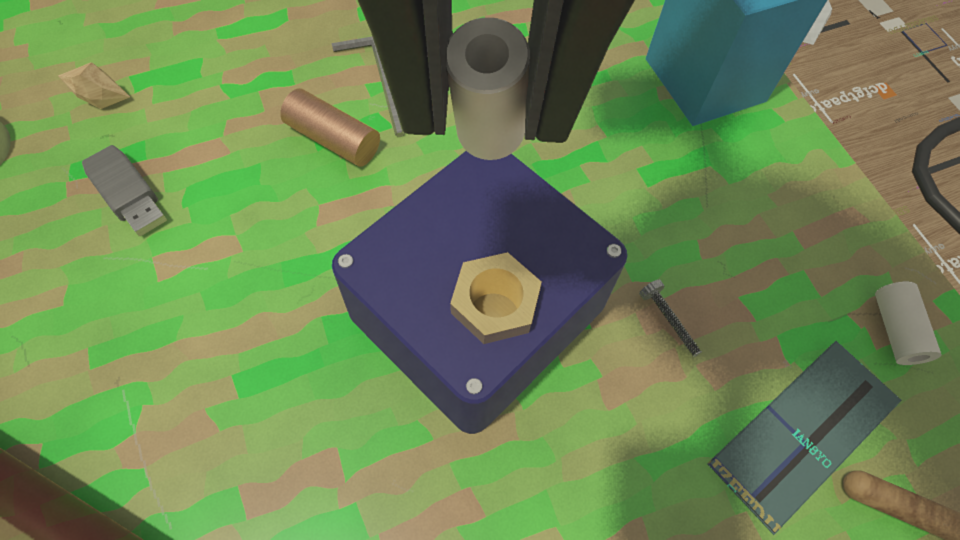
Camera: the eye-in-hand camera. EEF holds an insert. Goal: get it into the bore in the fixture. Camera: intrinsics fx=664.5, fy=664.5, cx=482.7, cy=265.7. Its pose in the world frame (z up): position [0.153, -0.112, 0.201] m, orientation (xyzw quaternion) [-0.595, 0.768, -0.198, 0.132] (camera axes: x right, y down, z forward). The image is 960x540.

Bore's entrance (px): (496, 292)
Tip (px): (490, 127)
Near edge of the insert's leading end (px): (488, 159)
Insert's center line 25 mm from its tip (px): (487, 62)
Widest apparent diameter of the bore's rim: 54 px
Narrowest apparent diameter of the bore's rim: 49 px
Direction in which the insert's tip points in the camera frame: [0.03, 0.24, 0.97]
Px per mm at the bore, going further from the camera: 2.9
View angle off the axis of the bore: 25°
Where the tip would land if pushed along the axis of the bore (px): (480, 289)
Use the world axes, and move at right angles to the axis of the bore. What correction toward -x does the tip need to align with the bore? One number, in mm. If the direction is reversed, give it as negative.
2.2
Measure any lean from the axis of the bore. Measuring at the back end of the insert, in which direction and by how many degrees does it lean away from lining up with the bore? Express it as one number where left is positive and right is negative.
+3°
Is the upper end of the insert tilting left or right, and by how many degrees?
Left, 3 degrees
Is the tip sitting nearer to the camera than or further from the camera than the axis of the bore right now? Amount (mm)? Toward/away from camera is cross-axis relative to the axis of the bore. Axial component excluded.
Further, 0.5 mm
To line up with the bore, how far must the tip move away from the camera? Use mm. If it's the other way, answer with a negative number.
-0.5
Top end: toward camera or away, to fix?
away
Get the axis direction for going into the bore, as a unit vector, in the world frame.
[0.00, 0.00, -1.00]
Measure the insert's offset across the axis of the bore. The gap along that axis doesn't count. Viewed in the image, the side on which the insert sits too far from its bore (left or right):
Left
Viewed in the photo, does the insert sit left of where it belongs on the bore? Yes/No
Yes
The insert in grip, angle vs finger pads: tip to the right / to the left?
Right
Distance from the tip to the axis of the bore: 5.1 mm
